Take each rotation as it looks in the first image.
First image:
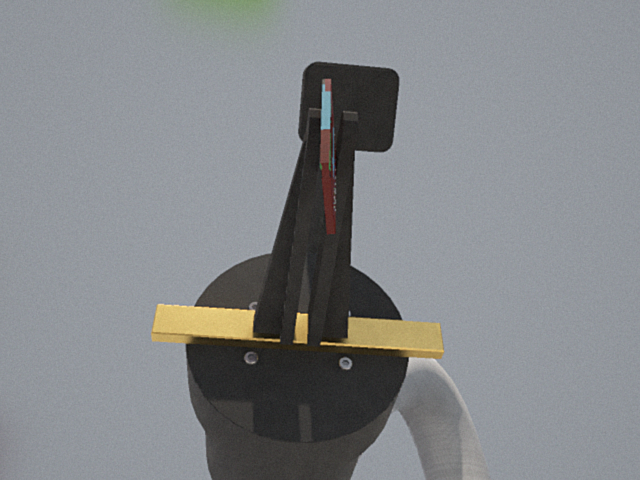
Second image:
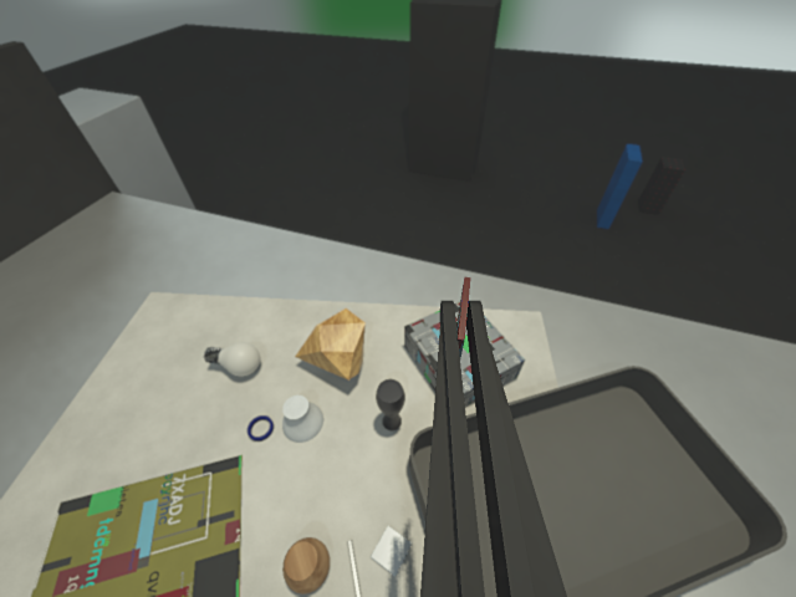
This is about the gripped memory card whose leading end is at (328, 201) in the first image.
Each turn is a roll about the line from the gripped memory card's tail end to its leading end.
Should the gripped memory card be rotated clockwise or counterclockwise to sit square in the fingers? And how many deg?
clockwise, 10 deg
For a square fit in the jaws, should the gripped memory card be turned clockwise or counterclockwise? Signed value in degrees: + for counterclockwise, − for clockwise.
-10
